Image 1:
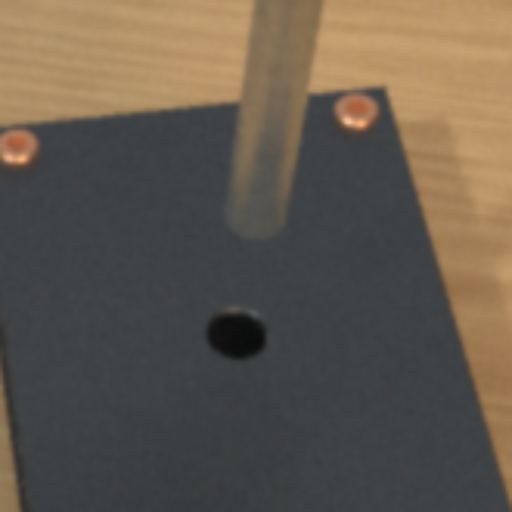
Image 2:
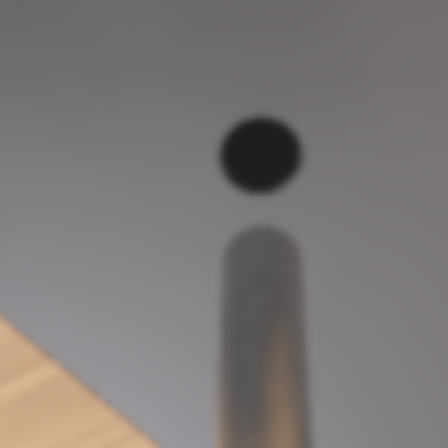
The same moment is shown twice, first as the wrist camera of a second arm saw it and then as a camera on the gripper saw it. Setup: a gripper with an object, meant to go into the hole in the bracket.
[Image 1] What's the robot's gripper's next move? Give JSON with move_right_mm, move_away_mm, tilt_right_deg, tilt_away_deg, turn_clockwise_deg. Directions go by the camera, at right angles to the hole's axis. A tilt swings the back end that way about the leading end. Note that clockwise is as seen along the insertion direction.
{"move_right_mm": 0.1, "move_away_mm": 0.2, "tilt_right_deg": 0, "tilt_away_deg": 0, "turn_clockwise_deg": 0}
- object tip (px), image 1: (255, 215)
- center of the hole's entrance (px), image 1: (237, 333)
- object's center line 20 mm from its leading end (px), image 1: (273, 99)
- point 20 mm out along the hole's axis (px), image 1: (252, 236)
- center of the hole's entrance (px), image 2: (261, 156)
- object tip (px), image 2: (262, 263)
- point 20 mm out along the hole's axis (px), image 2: (261, 241)
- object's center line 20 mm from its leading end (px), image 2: (263, 370)
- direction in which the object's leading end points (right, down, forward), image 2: [-0.03, -0.23, 0.97]
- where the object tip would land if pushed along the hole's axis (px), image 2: (261, 158)
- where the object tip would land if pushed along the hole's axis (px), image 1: (236, 334)
